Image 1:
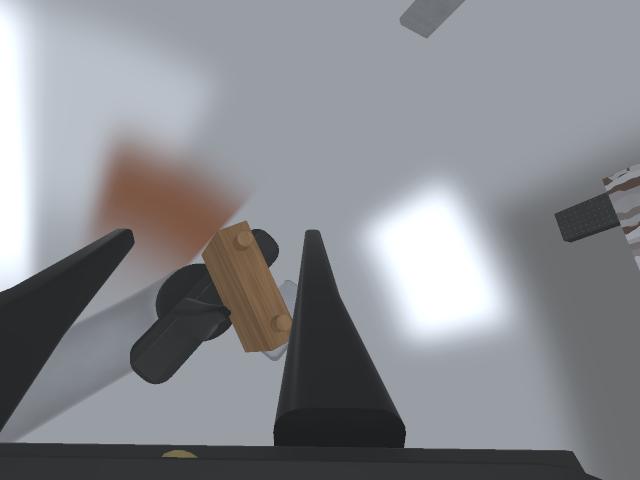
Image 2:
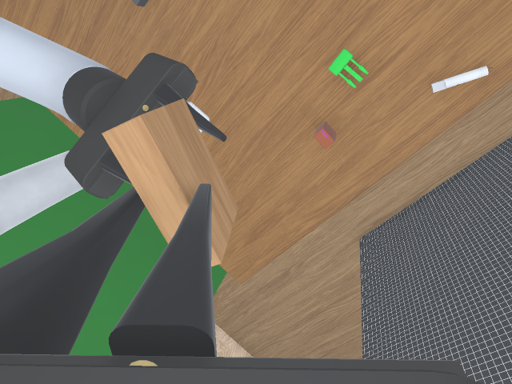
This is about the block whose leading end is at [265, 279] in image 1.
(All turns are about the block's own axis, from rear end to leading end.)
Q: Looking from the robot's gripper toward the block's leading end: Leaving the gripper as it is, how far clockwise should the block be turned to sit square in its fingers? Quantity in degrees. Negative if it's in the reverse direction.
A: 24

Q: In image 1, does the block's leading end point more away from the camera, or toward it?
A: Toward
